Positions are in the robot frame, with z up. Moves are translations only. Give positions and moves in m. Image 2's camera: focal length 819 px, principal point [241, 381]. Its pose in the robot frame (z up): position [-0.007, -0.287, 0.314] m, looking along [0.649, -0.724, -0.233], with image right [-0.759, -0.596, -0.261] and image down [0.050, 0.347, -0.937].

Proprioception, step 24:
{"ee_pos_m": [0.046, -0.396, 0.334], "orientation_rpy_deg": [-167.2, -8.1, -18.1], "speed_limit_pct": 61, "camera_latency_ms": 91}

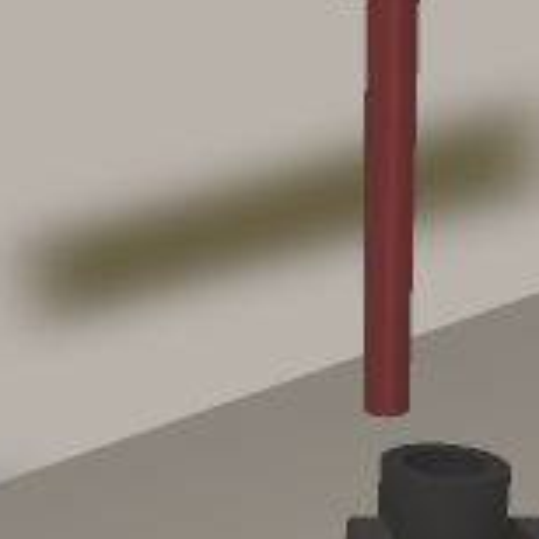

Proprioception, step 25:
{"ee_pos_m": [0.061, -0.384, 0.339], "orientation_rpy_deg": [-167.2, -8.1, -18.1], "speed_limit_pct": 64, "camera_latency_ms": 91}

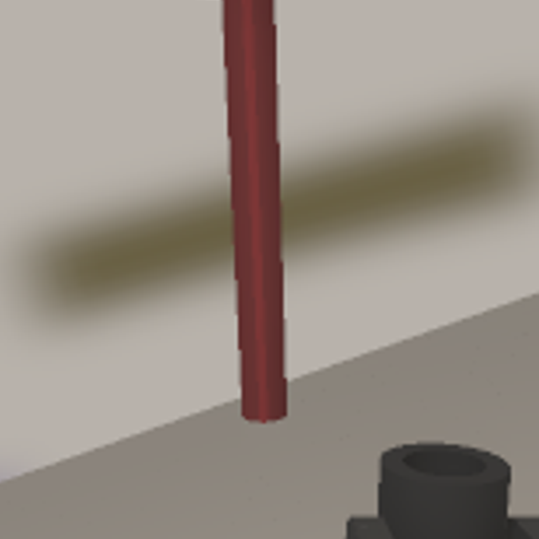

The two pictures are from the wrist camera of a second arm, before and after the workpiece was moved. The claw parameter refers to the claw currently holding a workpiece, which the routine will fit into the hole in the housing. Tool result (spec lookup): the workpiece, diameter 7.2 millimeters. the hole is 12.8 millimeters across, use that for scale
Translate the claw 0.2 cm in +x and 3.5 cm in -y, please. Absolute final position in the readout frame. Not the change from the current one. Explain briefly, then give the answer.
Now at [0.061, -0.384, 0.339]
Move by [0.002, -0.035, 0.000]
x: 0.061 + 0.002 = 0.063
y: -0.384 - 0.035 = -0.419
z: 0.339 + 0.000 = 0.339
Answer: [0.063, -0.419, 0.339]
